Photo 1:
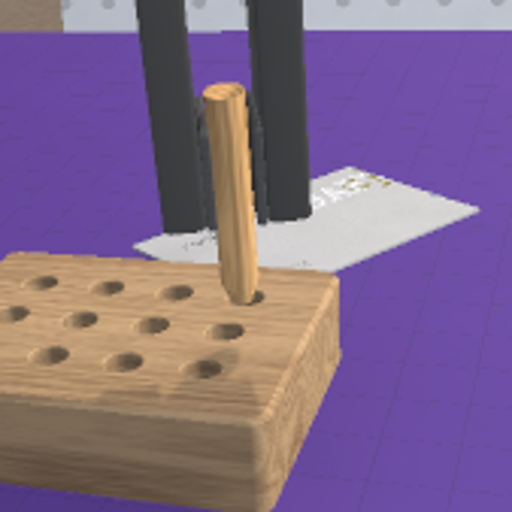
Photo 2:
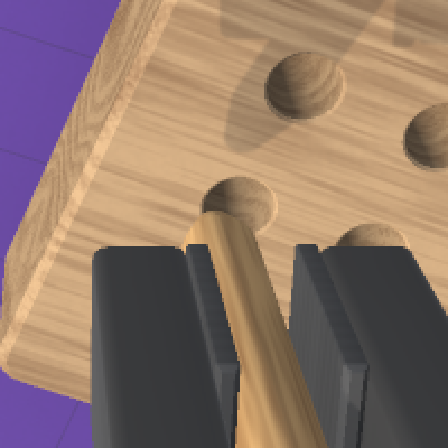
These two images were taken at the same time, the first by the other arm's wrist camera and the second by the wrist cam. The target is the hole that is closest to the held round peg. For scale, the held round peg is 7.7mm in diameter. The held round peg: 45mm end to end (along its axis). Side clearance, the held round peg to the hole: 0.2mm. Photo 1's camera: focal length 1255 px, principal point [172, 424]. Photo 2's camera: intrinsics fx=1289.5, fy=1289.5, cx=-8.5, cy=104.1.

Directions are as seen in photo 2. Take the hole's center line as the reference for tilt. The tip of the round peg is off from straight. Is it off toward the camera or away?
away
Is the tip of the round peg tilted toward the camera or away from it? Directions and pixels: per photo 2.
away
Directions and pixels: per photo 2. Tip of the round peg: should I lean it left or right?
Right.
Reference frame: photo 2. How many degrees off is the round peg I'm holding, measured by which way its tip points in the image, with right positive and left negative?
-3.1°
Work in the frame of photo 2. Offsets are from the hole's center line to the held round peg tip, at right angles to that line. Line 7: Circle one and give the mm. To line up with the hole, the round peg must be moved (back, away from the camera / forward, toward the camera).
Back, away from the camera, 3.8 mm
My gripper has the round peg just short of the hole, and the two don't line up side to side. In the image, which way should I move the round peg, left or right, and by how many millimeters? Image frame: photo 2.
Right, 3.1 mm
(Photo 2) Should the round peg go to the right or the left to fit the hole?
It should go to the right.
